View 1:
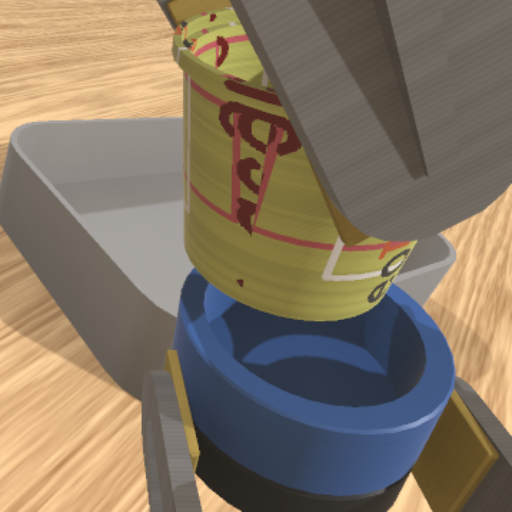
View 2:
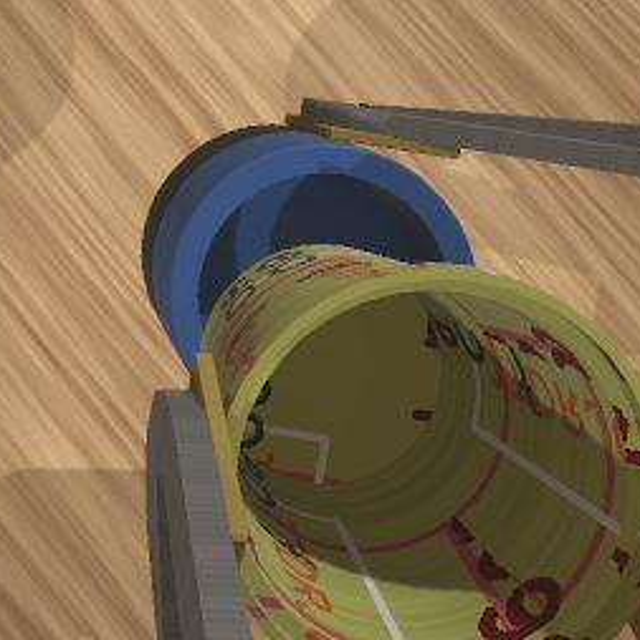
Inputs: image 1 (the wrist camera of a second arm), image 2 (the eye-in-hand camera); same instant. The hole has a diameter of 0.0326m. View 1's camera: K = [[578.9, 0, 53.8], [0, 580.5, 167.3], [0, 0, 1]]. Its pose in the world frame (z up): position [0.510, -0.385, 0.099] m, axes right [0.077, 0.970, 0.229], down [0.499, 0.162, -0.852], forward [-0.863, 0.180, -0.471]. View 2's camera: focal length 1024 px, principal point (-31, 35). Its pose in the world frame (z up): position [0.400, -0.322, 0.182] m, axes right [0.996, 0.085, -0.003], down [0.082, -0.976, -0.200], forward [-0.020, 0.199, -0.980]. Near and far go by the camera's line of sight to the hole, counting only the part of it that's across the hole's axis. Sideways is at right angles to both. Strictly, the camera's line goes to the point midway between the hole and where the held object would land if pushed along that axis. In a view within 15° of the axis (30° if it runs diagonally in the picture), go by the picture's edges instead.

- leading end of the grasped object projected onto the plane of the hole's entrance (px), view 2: (294, 337)
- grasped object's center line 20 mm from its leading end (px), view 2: (387, 435)
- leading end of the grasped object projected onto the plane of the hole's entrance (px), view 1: (267, 305)
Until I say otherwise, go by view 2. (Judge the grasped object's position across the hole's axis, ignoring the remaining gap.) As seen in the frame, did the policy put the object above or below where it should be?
Below
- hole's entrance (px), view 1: (309, 318)
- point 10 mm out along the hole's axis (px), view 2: (350, 320)
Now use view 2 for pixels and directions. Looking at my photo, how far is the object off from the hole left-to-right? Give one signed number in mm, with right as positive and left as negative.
-3.8 mm
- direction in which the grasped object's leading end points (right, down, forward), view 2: [0.02, -0.02, 1.00]
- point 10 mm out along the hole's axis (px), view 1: (324, 269)
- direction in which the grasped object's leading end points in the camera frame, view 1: [-0.01, 0.87, 0.50]
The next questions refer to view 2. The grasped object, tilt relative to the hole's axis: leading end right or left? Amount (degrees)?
0°
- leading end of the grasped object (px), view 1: (281, 250)
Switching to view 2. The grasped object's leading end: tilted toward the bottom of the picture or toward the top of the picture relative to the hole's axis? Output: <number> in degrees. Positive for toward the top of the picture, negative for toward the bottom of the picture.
0
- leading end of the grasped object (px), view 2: (322, 366)
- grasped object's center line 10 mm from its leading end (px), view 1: (295, 195)
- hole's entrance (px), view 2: (323, 297)
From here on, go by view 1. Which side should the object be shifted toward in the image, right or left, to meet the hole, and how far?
Right, 6.4 mm
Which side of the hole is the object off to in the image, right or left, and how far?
Left, 6.4 mm
